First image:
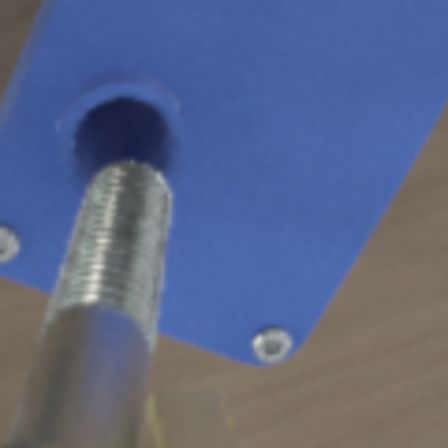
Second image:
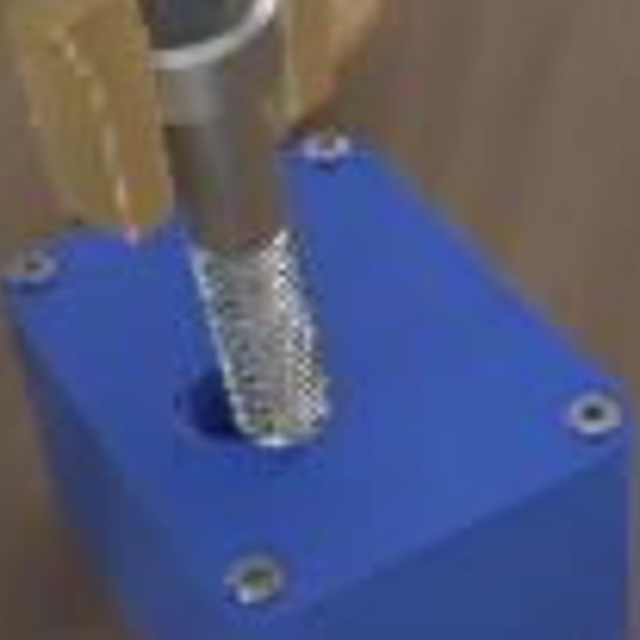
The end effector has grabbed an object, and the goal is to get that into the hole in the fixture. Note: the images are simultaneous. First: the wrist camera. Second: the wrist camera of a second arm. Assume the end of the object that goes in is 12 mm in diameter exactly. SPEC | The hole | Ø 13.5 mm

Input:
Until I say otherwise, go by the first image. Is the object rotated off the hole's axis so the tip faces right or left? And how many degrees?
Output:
9.2° right

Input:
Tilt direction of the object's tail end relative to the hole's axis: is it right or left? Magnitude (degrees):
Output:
9.2° left

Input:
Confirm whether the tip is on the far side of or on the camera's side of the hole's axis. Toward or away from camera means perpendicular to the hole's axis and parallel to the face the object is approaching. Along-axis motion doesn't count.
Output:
far side

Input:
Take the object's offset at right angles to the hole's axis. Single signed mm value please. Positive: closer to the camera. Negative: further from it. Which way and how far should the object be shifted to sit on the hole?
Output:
7.3

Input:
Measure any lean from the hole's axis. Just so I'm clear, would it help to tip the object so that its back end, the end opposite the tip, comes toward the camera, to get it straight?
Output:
Yes

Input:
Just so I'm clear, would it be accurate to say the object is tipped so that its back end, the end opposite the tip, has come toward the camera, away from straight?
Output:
No
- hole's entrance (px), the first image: (123, 146)
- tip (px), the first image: (128, 198)
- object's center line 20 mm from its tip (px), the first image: (112, 276)
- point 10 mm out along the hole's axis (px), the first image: (127, 174)
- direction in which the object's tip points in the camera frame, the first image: [0.19, -0.52, 0.83]
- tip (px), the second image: (283, 409)
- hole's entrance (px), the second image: (234, 397)
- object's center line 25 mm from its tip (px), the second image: (249, 275)
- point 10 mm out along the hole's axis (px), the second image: (224, 336)
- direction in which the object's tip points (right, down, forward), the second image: [0.15, 0.63, 0.76]
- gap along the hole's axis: 1.0 mm
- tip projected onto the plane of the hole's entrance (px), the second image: (284, 415)
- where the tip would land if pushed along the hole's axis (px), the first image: (128, 195)

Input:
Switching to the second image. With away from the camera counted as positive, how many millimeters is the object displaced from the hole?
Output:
-4.6 mm

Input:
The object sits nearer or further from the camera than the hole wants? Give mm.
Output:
Nearer, 4.6 mm.
